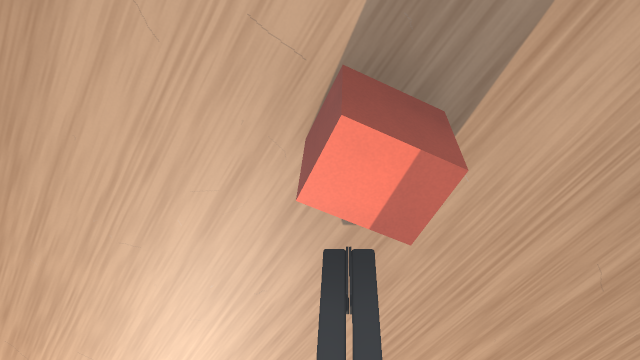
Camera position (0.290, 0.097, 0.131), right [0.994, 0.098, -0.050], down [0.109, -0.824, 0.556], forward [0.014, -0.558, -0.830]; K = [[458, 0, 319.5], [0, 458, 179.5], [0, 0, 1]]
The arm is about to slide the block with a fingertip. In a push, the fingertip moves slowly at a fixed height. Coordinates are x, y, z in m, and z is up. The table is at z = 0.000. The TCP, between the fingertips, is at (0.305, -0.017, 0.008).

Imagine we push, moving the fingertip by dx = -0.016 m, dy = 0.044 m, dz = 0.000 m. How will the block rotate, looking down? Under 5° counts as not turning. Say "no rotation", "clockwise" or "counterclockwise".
clockwise

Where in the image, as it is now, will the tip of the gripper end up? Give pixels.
(315, 146)

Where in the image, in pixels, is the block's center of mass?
(375, 152)

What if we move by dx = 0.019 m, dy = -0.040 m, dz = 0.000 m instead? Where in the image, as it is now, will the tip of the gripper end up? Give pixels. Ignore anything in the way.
(381, 332)

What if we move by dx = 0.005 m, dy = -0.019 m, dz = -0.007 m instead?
(354, 282)

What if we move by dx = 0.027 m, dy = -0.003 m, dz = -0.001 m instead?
(420, 269)
